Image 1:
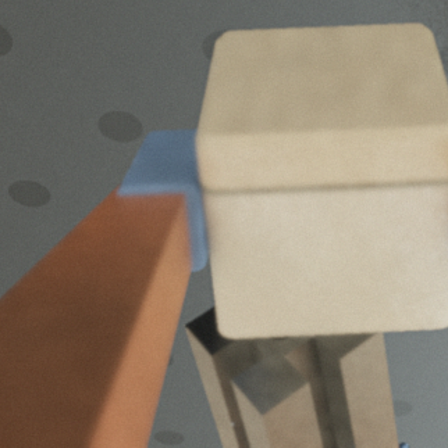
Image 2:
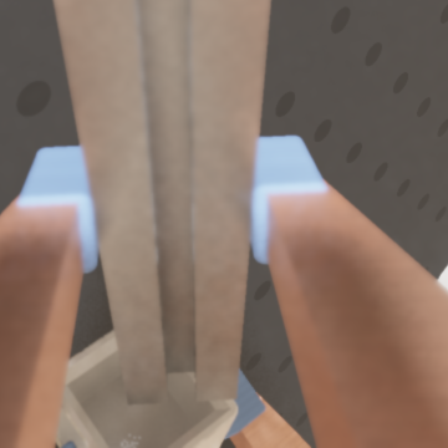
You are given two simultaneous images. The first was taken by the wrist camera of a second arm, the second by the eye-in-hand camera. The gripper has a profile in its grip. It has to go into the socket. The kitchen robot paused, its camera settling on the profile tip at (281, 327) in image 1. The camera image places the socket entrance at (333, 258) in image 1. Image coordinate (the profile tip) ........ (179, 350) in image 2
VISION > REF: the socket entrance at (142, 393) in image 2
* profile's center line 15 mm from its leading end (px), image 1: (296, 394)
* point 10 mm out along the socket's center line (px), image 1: (336, 315)
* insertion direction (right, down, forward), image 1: [-0.03, -0.89, -0.45]
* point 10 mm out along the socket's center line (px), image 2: (146, 375)
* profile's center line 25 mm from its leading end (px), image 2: (176, 286)
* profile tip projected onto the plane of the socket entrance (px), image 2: (172, 372)
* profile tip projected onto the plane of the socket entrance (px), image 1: (276, 262)

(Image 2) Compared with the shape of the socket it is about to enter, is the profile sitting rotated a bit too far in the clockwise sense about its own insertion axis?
Yes

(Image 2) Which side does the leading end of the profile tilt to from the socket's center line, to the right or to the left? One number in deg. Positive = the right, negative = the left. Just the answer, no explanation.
8

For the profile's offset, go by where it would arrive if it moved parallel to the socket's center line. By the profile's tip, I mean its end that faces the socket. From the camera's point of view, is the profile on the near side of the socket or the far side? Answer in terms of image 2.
The far side.

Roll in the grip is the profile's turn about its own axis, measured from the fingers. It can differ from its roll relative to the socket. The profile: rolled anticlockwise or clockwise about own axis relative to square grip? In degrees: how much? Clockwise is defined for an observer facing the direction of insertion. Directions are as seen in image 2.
0°

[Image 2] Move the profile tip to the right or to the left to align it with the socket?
left

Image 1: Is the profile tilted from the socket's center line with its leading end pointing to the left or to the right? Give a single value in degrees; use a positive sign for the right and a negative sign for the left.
-5

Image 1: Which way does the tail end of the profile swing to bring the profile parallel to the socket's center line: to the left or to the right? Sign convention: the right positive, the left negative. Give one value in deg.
-5
